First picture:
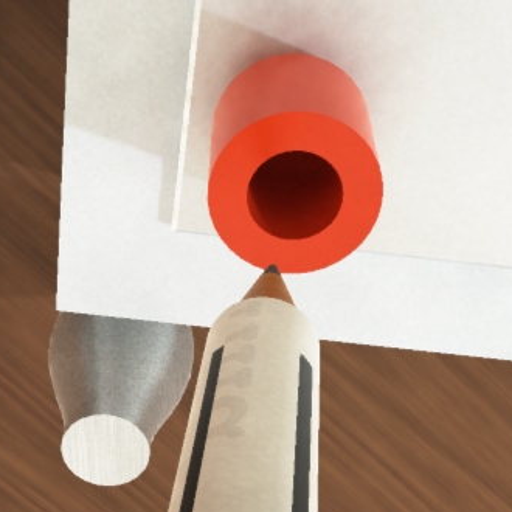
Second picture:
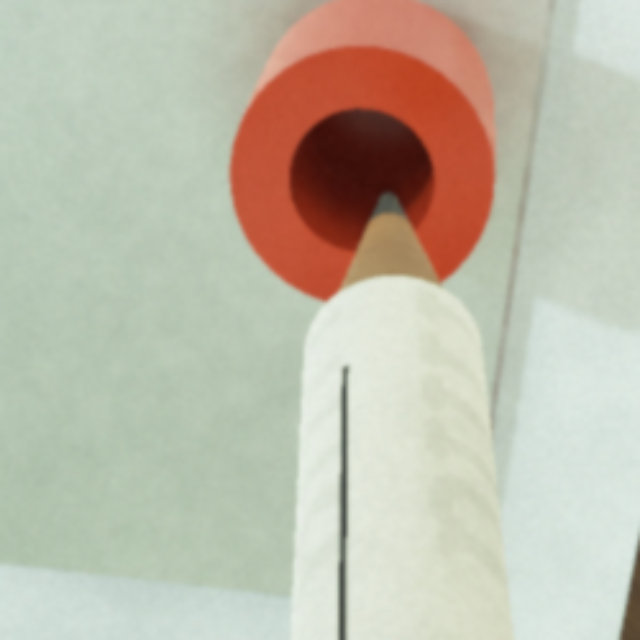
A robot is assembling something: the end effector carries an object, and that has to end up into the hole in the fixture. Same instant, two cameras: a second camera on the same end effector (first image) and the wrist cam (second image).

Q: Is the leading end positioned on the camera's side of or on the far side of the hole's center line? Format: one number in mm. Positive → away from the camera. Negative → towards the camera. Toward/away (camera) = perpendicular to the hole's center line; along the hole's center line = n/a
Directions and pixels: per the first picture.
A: 3.1
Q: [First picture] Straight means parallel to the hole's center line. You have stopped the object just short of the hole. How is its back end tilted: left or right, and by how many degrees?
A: Left, 3°
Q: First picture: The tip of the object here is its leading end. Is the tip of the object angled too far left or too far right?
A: Too far right
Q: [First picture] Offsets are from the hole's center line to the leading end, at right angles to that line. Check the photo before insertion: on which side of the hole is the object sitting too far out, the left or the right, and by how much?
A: The left, 3.9 mm
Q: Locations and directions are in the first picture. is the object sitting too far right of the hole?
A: no
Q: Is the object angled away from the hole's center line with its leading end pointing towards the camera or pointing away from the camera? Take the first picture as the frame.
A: Away
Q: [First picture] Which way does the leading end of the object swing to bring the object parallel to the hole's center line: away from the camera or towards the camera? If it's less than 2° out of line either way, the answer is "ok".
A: Towards
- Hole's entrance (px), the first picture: (294, 196)
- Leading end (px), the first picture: (272, 268)
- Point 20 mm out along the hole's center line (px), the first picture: (298, 256)
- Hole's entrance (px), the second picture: (361, 181)
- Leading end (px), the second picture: (388, 200)
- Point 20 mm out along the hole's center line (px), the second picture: (348, 244)
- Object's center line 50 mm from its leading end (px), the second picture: (398, 505)
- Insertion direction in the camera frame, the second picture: [0.06, -0.49, 0.87]
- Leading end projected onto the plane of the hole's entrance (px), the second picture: (396, 148)
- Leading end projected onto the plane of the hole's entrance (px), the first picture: (270, 216)
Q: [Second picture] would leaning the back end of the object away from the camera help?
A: no
